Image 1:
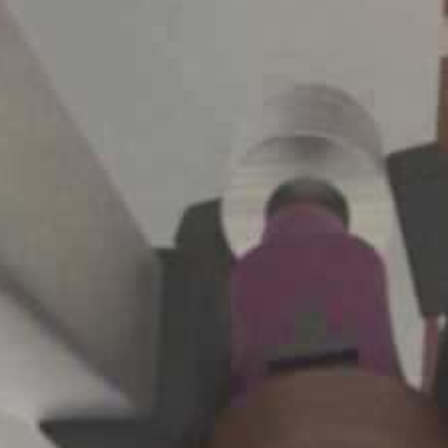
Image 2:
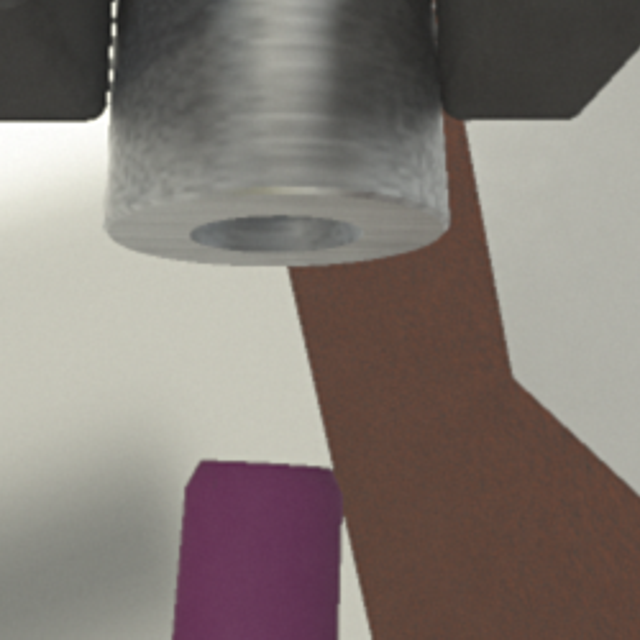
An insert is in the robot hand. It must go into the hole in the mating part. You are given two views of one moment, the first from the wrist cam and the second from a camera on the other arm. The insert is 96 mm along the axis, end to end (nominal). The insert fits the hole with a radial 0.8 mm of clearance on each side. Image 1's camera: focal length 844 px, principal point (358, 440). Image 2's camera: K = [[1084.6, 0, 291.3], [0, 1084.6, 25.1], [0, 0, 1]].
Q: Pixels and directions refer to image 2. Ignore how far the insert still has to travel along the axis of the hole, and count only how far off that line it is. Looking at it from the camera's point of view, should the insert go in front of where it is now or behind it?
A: front

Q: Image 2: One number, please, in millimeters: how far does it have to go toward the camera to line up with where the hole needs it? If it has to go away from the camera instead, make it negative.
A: +4.4 mm

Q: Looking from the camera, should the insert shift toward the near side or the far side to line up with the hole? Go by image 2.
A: Near side

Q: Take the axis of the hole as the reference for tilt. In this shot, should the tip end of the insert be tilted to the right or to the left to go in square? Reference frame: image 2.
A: It should be tilted to the left.

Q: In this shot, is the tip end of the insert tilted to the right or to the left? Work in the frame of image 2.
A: It's tilted to the right.

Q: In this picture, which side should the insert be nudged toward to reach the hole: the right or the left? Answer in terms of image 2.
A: It should be nudged toward the right.

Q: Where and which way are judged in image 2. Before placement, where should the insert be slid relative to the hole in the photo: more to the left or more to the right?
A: It should be slid more to the right.

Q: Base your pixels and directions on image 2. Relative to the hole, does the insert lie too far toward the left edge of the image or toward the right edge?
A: It lies too far toward the left edge.
